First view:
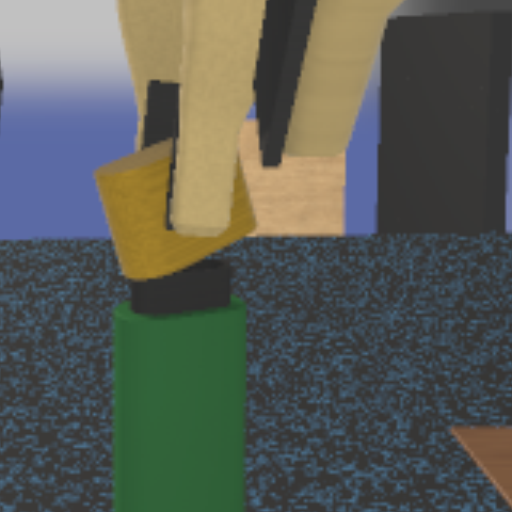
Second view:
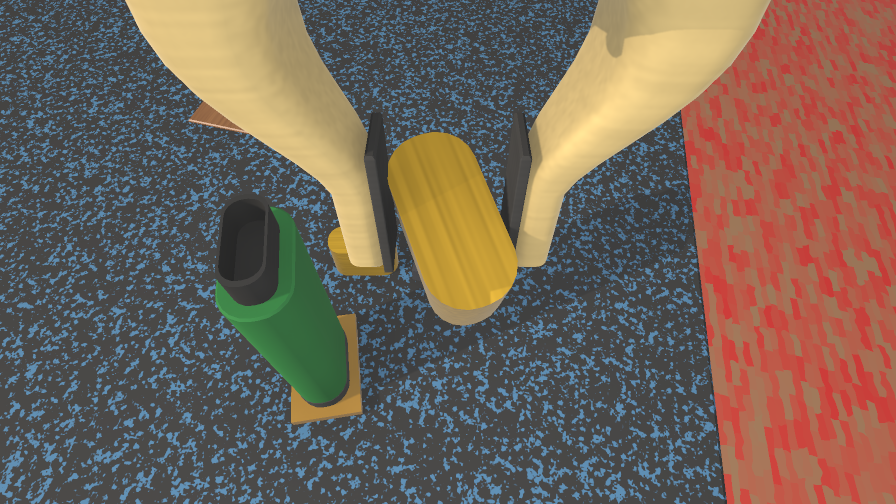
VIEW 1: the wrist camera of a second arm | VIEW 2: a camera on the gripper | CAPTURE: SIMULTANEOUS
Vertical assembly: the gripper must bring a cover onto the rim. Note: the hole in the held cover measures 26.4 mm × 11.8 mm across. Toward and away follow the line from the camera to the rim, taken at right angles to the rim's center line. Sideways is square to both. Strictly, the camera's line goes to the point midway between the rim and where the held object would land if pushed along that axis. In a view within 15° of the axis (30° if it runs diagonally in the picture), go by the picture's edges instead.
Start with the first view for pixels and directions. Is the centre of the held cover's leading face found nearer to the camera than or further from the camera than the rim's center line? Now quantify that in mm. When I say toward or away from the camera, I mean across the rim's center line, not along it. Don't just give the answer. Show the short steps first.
The first view: leading end at [191, 249], rim at [180, 266]
The second view: leading end at [449, 251], rim at [242, 237]
Let g be the gap along the axis, d the offset away from the first view's camera, and s the offset to the right in the first view
s ≈ 2.3 mm
In the first view it looks 3.2 mm out along the axis: 0.97 g + 0.25 d = 3.2
In the second view it looks 29.8 mm across the axis (right is positive): -0.57 d + 0.82 s = 29.8
Solving: g = 15.9 mm, d = -49.0 mm
Answer: nearer, 49.0 mm

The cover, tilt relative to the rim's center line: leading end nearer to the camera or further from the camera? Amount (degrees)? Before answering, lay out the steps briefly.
If it were straight, the cover would be seen about 77° from end-on
It's seen about 74° from end-on
Its rear end leans 77 - 74 = 3° nearer to the camera, so its leading end points further from the camera
Answer: further, 3°

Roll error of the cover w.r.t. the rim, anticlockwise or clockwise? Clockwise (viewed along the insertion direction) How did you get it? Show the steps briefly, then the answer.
Across its leading end, its midline runs from [131, 279] to [247, 221]
Matched to the rim, that would run from [123, 277] to [256, 223]
So it's rolled about 12° anticlockwise
Answer: anticlockwise

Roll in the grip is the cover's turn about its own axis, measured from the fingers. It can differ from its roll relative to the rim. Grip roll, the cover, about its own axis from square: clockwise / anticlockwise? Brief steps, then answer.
Across its leading end, its midline runs from [131, 279] to [247, 221]
Square in the fingers, that would run from [119, 274] to [261, 224]
So it's rolled about 21° anticlockwise
Answer: anticlockwise

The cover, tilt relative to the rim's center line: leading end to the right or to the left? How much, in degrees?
right, 15°

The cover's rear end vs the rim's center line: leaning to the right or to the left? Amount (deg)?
left, 15°
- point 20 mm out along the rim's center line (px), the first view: [181, 184]
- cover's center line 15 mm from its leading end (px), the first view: [170, 172]
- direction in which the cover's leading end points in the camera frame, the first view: [0.27, 0.95, 0.14]
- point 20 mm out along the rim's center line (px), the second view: [206, 181]
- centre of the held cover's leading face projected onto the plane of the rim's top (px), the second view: [448, 288]
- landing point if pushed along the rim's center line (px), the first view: [191, 331]

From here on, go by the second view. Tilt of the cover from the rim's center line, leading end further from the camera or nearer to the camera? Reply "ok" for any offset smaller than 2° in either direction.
further

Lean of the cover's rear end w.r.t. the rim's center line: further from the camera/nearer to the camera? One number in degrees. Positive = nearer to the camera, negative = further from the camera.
14
